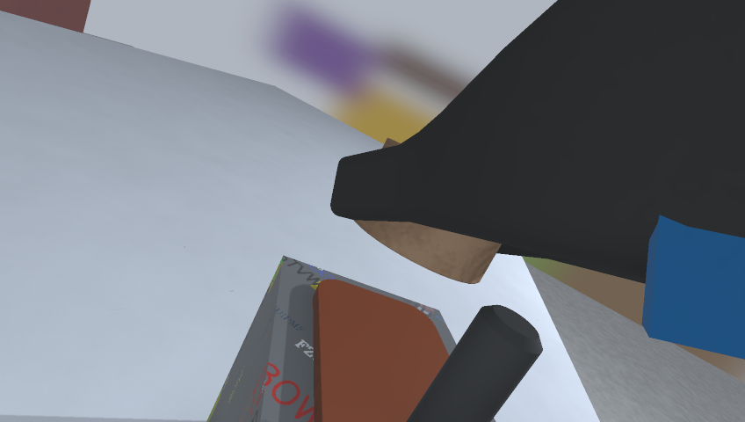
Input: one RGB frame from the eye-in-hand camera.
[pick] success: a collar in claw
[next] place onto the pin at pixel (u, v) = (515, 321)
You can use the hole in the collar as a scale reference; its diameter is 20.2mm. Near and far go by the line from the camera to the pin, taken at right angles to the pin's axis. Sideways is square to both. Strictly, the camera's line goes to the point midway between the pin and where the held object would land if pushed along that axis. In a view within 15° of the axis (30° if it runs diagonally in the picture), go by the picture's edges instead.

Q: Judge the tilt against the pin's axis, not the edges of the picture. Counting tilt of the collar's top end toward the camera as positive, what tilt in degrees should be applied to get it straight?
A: 6°
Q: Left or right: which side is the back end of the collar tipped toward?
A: Left
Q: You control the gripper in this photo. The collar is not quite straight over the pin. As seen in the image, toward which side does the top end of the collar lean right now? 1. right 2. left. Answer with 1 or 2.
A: 2
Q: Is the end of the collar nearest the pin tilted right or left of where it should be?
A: right
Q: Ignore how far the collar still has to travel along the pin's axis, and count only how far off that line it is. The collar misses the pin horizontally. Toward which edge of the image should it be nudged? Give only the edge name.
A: right
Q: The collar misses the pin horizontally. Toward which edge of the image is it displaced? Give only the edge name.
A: left
